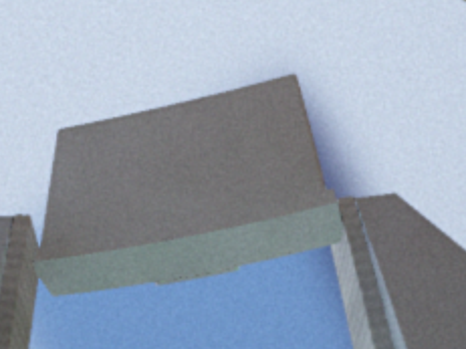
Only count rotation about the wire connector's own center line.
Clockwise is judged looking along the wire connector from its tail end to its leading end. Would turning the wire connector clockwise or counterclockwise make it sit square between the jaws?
Clockwise

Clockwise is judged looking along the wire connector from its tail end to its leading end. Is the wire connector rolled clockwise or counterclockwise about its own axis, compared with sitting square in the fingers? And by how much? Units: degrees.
Counterclockwise, 13°
